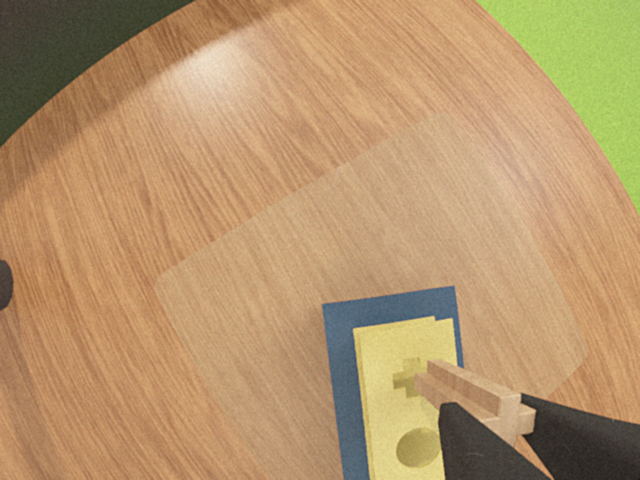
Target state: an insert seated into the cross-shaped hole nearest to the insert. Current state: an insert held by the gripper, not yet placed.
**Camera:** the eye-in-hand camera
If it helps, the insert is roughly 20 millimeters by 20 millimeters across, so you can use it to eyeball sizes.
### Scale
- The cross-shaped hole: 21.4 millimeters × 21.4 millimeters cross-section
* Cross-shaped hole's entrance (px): (413, 378)
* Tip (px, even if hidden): (433, 378)
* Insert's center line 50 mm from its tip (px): (474, 405)
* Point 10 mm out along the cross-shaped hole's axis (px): (418, 382)
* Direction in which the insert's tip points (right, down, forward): [0.00, 0.18, 0.98]
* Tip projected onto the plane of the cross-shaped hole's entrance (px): (426, 374)
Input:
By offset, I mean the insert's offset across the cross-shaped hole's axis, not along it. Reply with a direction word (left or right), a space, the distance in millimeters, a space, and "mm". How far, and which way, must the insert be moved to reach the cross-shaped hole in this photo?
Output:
left 7.5 mm
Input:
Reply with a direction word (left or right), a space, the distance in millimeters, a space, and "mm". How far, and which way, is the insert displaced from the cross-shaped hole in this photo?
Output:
right 7.5 mm
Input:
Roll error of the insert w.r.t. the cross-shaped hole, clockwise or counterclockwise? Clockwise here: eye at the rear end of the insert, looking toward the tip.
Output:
Clockwise
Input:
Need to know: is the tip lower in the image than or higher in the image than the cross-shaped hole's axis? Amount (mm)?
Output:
Higher, 1.5 mm
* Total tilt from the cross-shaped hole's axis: 0°
